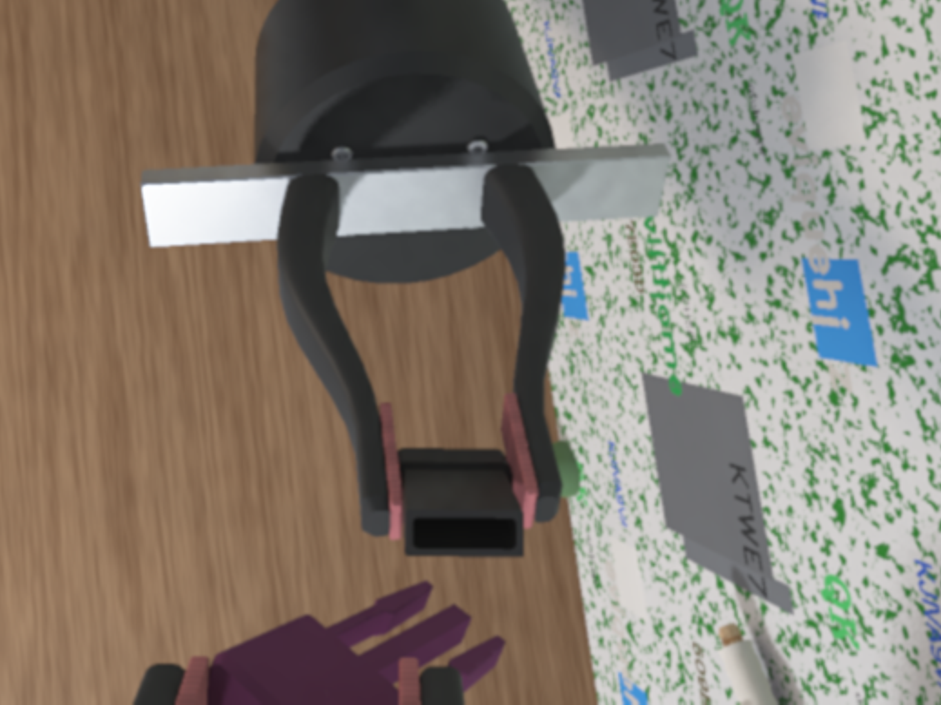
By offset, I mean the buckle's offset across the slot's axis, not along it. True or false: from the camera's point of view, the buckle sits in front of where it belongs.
False
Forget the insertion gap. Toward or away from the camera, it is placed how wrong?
Too far away from the camera
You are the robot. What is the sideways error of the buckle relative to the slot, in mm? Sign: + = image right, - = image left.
-3.8 mm
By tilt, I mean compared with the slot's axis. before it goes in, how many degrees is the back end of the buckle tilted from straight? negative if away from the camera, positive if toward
+10°
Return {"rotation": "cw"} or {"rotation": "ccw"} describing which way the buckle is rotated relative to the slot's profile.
{"rotation": "cw"}
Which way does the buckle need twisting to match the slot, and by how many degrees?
Counterclockwise, 24°
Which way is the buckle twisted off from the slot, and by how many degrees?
Clockwise, 24°
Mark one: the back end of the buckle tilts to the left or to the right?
left
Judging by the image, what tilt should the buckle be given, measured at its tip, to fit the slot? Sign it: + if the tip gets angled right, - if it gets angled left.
-31°
